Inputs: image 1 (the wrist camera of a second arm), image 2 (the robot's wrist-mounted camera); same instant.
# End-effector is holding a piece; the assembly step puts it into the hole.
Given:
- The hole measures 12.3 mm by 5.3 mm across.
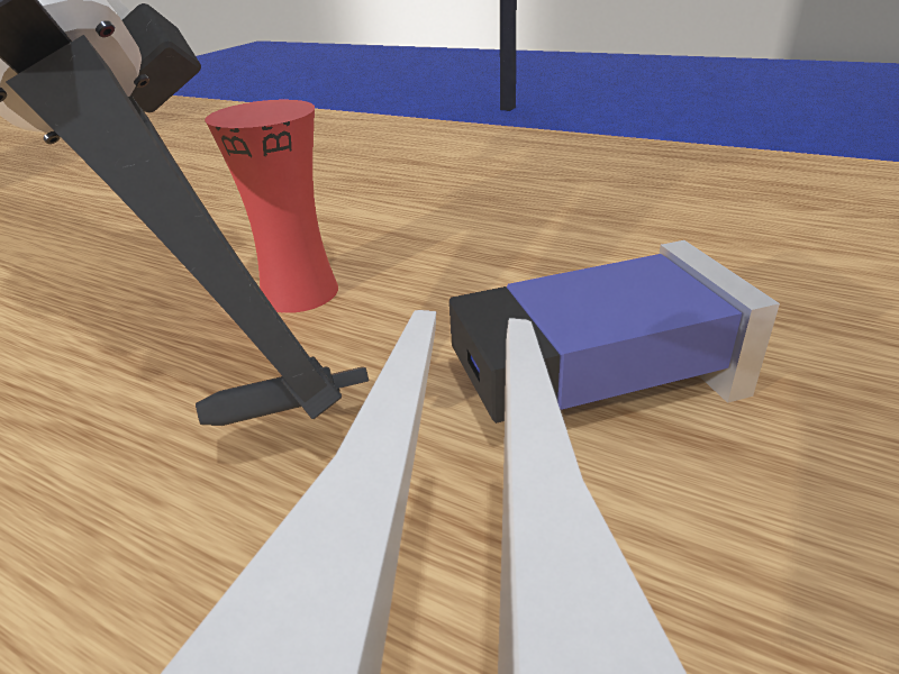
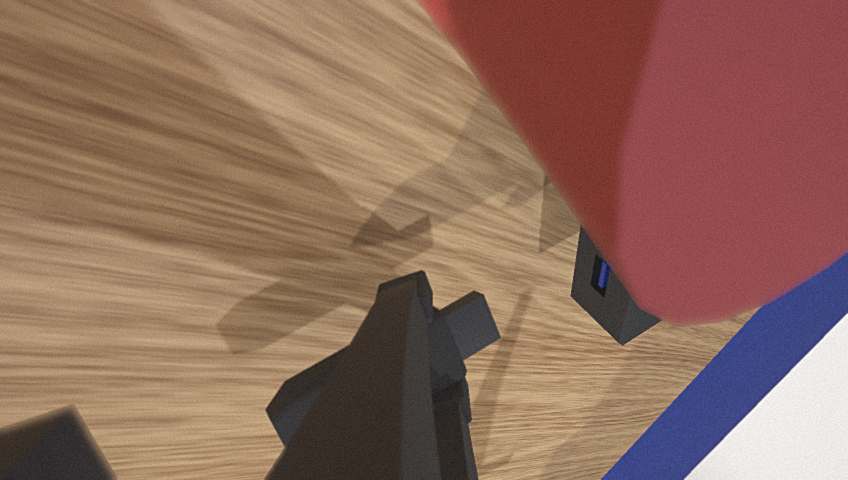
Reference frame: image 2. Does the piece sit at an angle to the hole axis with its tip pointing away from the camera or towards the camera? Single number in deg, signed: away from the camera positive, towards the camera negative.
-1

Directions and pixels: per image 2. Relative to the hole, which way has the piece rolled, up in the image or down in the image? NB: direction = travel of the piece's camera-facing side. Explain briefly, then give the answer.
Across its tip, its midline runs from [479, 291] to [496, 335]
Matched to the hole, that would run from [487, 298] to [488, 328]
So it's rolled about 33° up in the image
Answer: Up

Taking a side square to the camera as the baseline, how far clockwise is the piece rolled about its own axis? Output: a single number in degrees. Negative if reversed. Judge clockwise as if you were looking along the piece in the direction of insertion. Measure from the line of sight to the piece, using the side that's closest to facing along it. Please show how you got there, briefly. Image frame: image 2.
Across its tip, its midline runs from [479, 291] to [496, 335]
Square to the camera, that would run from [475, 291] to [501, 335]
So it's rolled about 26° clockwise
Answer: 26

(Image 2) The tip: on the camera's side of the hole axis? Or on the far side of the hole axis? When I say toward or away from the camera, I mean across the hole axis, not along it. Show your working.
Image 2: tip at [488, 313], hole at [600, 276]
Image 1: tip at [365, 373], hole at [473, 365]
Let g be the gap along the axis, d the offset away from image 2's camera, and s the offset downward in image 2
s ≈ -5.6 mm
In image 2 it looks 25.2 mm out along the axis: 0.87 g + 0.5 d + 0.01 s = 25.2
In image 1 it looks -5.0 mm across the axis (down is positive): 0.93 d - 0.38 s = -5.0
Solving: g = 33.4 mm, d = -7.7 mm
Answer: Camera's side

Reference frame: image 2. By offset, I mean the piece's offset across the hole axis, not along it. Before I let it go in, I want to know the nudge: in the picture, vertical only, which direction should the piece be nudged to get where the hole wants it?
Down

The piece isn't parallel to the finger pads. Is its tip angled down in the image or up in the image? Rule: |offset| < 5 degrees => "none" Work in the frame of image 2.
none

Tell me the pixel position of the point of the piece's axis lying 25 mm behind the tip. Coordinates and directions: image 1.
[288, 391]

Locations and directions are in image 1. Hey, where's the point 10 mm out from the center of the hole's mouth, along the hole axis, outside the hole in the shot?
[443, 372]

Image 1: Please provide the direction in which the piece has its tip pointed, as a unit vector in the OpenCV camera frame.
[0.95, -0.22, 0.23]

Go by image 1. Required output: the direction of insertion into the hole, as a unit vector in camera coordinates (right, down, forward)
[0.96, -0.20, 0.21]

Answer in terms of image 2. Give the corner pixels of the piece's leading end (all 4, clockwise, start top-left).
[474, 289], [484, 293], [501, 337], [491, 332]

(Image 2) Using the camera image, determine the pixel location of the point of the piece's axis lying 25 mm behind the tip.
[392, 369]

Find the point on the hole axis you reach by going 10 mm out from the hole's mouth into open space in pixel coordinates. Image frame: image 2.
[569, 294]

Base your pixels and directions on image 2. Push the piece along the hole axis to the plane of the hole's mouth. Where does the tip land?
[601, 248]

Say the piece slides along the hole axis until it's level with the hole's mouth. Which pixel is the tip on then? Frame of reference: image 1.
[464, 352]

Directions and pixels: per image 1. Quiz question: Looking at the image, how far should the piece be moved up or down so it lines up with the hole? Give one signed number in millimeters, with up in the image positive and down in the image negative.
-4.9 mm

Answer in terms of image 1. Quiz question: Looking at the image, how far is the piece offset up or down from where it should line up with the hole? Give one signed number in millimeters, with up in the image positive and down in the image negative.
+4.9 mm
